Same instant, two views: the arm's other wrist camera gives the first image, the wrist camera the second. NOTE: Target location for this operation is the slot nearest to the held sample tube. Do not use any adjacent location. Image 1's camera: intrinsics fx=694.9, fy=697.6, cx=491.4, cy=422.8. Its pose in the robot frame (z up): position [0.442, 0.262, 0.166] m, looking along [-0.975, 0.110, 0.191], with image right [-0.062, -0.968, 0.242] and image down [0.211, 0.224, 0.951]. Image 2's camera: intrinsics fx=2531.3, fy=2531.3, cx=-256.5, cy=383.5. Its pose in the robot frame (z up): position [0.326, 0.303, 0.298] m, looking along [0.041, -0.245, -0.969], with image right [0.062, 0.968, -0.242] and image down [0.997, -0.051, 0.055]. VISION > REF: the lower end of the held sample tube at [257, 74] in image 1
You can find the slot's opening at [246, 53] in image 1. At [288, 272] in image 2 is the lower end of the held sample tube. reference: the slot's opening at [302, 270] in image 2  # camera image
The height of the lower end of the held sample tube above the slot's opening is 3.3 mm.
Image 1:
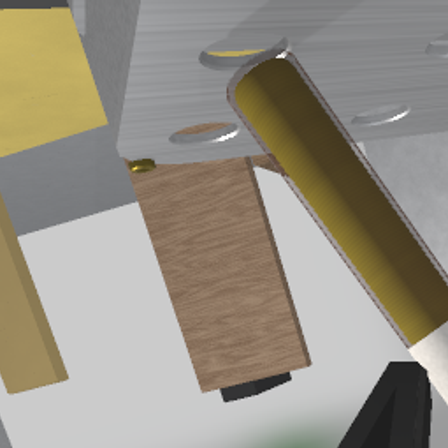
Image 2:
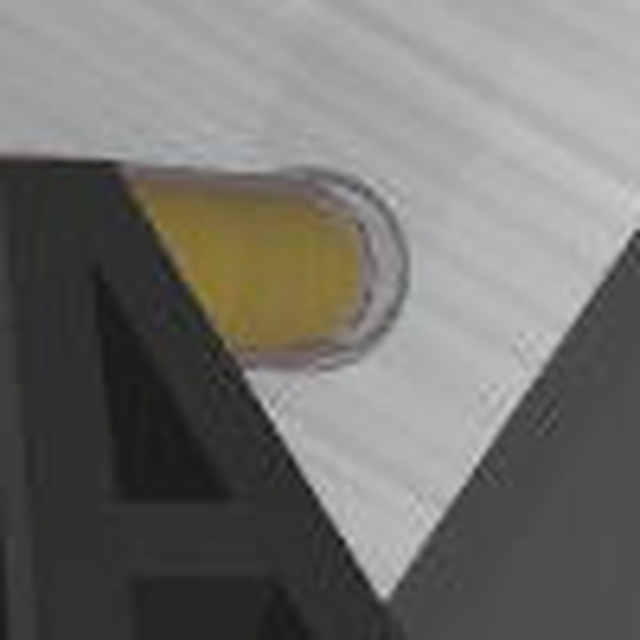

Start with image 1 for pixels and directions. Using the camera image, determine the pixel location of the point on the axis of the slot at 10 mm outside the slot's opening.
[266, 120]
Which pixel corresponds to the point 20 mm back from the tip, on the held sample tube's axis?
[337, 185]
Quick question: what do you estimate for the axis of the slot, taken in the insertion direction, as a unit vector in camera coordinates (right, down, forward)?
[-0.24, -0.95, -0.19]
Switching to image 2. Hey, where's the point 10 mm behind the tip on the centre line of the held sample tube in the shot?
[225, 271]
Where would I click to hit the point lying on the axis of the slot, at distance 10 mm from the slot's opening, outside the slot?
[297, 272]
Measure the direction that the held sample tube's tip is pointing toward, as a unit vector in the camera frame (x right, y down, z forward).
[0.58, -0.03, 0.82]
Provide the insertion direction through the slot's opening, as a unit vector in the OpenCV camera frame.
[0.24, -0.05, 0.97]
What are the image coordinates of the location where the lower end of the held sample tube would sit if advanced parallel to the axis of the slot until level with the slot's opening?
[290, 272]
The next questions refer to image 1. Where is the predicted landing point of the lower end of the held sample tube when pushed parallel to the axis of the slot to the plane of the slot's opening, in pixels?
[251, 51]
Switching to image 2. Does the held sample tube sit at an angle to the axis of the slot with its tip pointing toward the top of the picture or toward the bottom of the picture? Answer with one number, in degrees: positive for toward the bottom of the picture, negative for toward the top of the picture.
1.1
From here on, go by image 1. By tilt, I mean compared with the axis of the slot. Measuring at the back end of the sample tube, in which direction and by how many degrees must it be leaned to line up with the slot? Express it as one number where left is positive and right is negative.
+20.8°
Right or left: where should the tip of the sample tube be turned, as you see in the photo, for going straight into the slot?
right
